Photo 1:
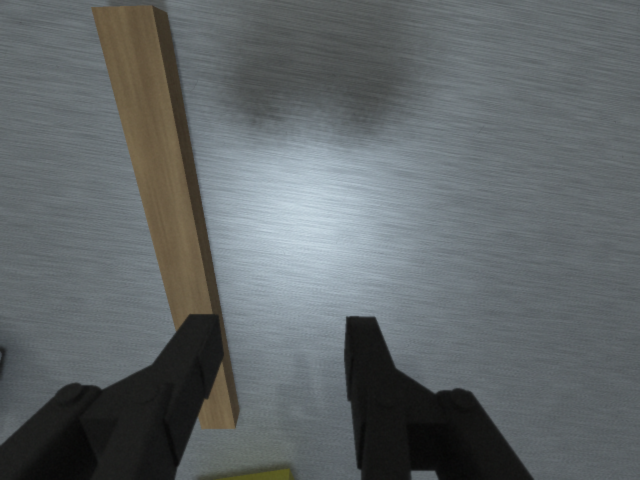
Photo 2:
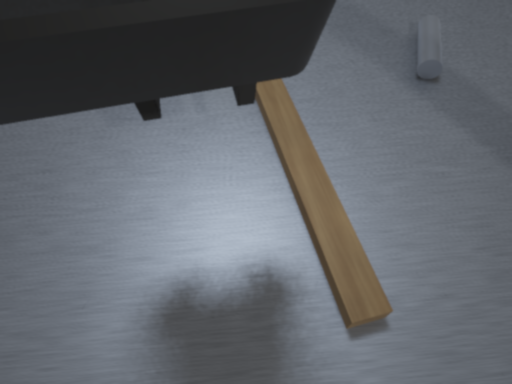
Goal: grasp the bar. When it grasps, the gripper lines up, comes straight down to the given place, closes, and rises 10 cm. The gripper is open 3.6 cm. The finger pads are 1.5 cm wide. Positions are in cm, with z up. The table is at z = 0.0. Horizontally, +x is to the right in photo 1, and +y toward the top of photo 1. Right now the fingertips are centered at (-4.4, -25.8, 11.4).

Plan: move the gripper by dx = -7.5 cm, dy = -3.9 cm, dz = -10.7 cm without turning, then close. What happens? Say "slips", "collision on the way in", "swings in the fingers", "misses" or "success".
success
